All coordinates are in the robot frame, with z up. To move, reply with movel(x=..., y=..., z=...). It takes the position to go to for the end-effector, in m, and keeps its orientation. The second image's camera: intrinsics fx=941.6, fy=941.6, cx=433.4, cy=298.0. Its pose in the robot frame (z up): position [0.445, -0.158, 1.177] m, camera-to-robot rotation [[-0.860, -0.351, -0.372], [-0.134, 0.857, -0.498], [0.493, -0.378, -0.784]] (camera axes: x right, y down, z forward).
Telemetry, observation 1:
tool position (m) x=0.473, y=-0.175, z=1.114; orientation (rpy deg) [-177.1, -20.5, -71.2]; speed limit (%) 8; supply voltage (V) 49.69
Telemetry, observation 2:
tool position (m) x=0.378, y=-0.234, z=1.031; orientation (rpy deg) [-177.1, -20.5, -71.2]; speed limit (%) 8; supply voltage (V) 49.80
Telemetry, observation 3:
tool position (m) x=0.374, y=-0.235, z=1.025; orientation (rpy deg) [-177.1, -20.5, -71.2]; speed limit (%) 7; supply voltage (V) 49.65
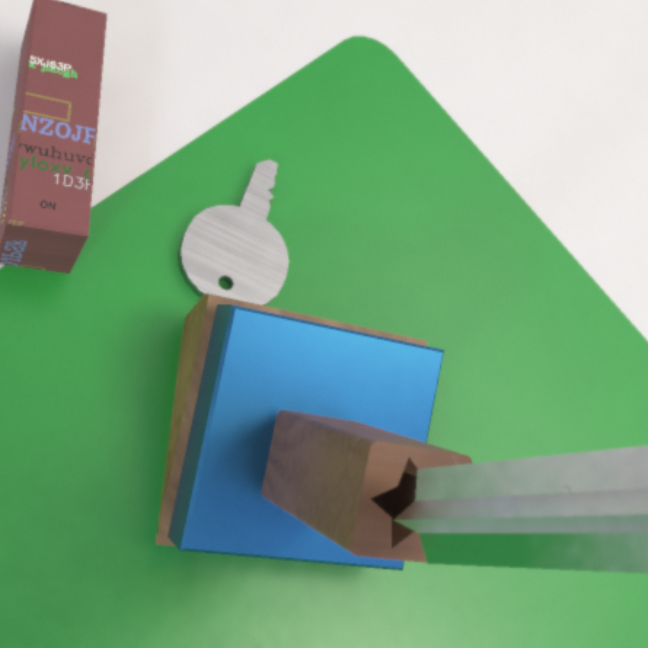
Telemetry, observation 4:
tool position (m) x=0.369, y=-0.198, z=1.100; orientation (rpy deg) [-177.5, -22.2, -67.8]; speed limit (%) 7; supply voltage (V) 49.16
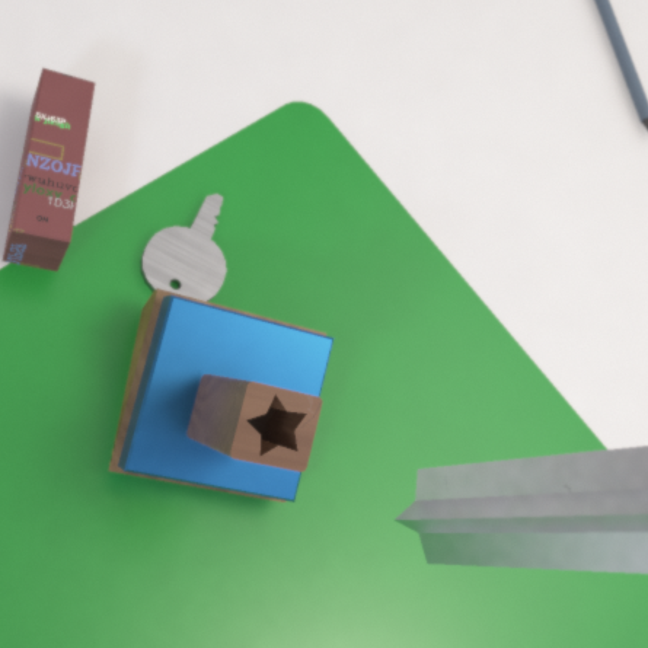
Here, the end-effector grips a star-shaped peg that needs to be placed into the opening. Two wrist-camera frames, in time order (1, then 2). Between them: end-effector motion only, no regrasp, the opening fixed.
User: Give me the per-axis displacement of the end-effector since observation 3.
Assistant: x=-0.005, y=0.037, z=0.075
